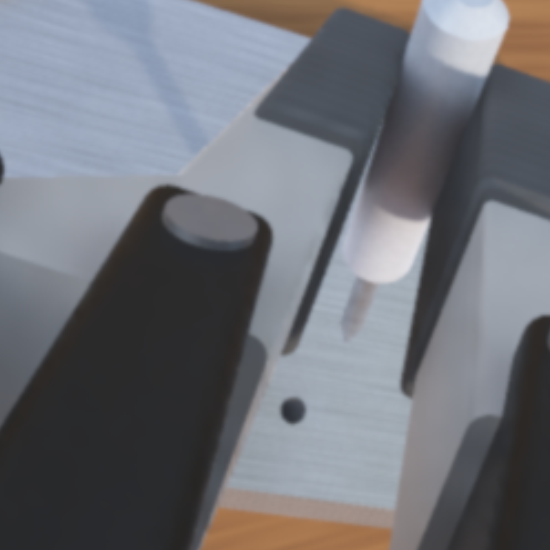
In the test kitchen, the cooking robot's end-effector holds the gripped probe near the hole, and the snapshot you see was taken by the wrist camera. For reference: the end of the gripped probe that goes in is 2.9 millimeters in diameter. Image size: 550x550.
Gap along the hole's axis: 9.6 mm
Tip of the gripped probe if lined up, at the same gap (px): (321, 394)
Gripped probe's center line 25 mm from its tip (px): (388, 223)
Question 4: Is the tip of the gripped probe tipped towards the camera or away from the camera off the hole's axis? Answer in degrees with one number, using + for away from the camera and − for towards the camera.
1.4
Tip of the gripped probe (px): (345, 341)
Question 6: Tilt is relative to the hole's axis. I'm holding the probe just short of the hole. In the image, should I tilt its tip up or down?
Up
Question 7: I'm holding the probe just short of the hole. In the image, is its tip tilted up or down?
Down
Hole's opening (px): (293, 410)
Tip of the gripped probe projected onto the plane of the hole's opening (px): (317, 359)
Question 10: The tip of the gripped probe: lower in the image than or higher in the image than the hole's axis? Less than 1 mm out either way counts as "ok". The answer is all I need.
Higher
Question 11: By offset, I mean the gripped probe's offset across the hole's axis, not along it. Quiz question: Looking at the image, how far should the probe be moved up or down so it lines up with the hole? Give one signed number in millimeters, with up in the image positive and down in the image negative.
-3.8 mm
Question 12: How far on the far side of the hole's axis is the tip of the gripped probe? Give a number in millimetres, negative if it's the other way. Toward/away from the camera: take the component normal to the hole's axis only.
6.0
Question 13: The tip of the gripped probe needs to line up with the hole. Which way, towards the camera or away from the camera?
Towards
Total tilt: 19.3 deg
